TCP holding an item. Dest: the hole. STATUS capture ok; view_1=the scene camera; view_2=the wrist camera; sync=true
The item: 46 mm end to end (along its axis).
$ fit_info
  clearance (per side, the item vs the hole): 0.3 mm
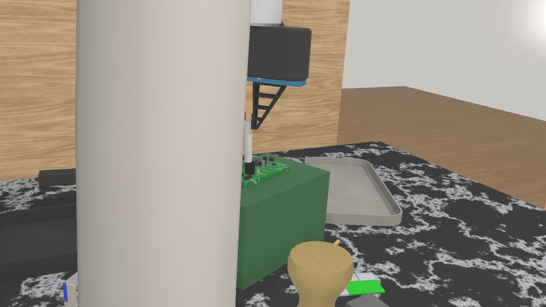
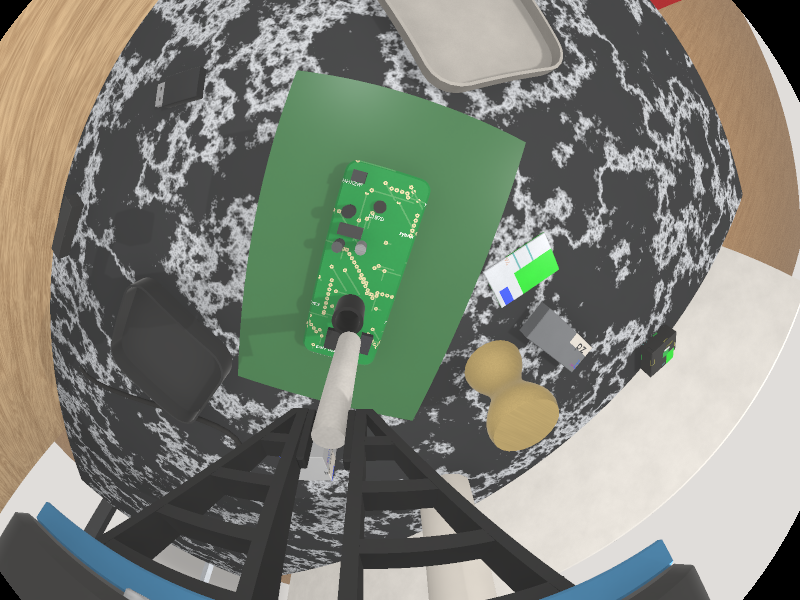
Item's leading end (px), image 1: (248, 161)
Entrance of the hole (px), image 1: (250, 161)
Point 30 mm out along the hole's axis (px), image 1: (251, 135)
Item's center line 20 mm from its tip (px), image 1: (248, 143)
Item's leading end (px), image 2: (349, 341)
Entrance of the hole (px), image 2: (347, 321)
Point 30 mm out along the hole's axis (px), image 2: (337, 368)
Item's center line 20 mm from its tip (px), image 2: (342, 374)
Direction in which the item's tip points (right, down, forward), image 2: [0.02, -0.39, 0.92]
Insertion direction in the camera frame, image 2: [-0.01, -0.38, 0.92]
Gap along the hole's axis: 2.7 mm
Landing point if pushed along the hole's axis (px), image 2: (350, 338)
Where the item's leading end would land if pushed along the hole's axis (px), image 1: (247, 163)
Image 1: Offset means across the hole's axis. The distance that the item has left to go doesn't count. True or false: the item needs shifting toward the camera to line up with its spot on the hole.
False
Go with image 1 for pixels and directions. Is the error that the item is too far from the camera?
No
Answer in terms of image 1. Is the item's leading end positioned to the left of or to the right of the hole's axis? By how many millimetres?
Left, 2.3 mm
